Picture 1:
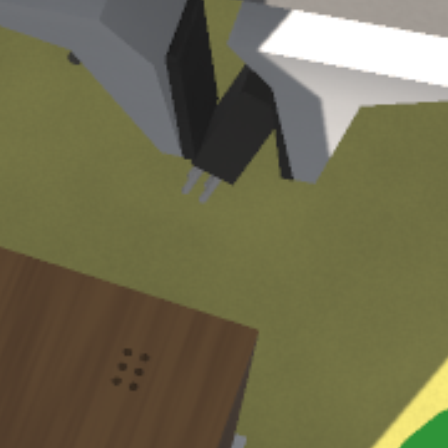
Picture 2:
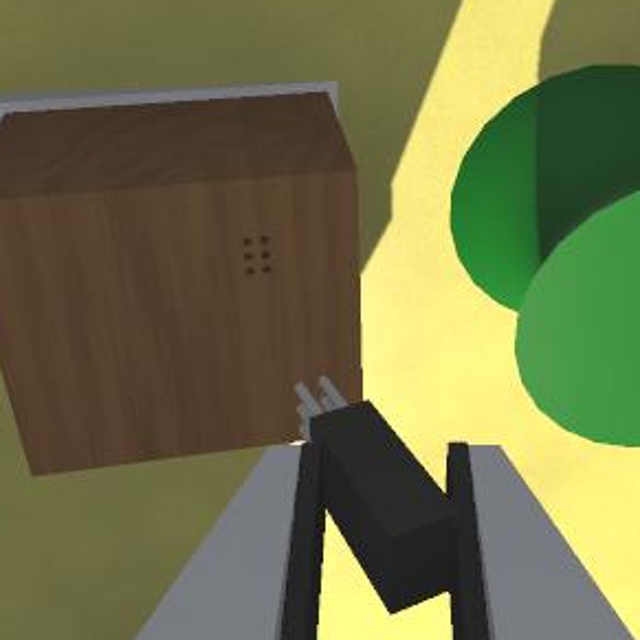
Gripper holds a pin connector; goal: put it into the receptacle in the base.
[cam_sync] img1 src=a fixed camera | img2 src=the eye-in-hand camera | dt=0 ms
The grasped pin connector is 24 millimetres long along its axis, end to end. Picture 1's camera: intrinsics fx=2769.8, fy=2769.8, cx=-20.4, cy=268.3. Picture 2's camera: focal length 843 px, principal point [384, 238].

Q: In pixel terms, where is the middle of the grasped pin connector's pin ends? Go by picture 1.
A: [199, 181]
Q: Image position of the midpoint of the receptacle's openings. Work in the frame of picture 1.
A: [130, 368]
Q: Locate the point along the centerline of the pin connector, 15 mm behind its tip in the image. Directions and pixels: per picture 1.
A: [243, 119]
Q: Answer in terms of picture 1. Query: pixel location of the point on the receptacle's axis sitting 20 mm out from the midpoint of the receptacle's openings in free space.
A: [142, 295]
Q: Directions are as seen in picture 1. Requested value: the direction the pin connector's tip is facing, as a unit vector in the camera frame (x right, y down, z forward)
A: [-0.31, 0.50, 0.81]
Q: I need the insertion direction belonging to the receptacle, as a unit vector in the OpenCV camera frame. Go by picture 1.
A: [-0.03, 0.53, 0.85]
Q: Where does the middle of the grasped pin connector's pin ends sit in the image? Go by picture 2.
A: [313, 404]
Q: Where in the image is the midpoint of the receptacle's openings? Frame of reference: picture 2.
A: [257, 256]
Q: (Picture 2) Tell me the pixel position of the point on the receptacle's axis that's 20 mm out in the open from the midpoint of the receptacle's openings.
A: [265, 334]
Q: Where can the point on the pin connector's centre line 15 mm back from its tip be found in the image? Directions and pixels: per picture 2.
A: [374, 492]
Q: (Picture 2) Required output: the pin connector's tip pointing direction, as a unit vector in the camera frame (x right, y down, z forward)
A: [-0.43, -0.36, 0.83]
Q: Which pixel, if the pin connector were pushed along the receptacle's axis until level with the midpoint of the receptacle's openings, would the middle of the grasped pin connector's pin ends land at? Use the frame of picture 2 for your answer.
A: [281, 218]
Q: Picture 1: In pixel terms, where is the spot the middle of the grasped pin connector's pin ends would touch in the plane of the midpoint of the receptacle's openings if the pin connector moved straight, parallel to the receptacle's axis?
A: [169, 343]
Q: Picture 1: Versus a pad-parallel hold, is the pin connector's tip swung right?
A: no
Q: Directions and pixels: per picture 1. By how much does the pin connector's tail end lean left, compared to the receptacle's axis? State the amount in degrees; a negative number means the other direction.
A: -16
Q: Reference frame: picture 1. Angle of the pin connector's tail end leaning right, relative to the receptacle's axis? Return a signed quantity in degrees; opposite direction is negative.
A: 16
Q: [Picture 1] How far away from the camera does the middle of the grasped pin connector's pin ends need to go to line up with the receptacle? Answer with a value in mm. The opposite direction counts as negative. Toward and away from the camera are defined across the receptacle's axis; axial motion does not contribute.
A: -5
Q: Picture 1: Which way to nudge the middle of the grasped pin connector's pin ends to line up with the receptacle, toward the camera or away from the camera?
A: toward
